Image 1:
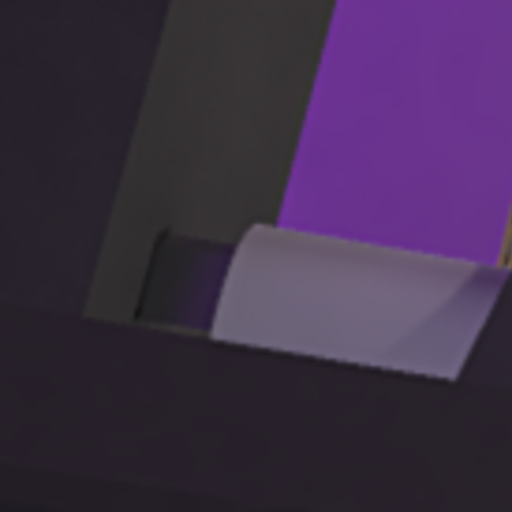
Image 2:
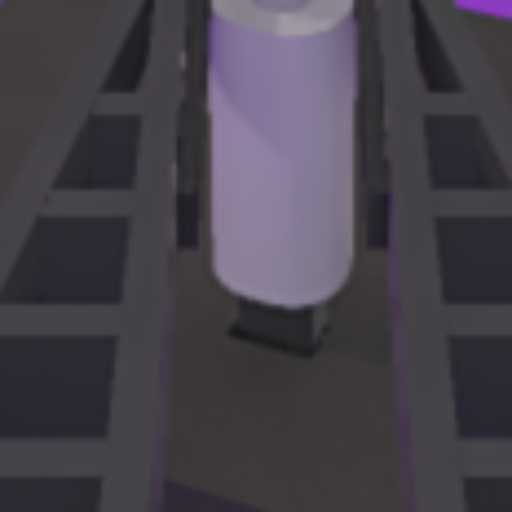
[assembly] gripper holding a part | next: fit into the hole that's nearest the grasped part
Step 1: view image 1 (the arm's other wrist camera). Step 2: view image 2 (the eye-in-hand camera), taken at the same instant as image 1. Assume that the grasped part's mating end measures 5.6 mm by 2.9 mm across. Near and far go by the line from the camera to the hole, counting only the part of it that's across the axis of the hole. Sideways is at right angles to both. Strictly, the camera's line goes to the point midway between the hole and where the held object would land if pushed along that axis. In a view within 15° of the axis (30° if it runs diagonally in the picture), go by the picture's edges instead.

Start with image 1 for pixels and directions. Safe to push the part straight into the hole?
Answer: Yes. It's lined up and straight, so push it straight in.

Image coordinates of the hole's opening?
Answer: x=152, y=272

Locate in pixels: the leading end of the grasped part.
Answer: x=154, y=275

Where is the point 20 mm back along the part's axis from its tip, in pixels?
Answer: x=419, y=321

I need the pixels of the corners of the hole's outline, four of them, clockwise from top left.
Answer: x=156, y=236, x=172, y=224, x=149, y=308, x=132, y=322

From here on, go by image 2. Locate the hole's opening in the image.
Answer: x=279, y=329

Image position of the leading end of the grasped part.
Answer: x=282, y=326

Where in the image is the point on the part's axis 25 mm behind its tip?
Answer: x=282, y=30

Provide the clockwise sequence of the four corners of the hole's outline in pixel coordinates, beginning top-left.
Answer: x=246, y=300, x=329, y=323, x=312, y=358, x=227, y=334

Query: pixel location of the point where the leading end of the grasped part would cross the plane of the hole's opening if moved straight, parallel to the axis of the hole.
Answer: x=282, y=328

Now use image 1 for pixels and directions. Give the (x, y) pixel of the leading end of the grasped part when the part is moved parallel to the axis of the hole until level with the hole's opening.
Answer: x=152, y=275
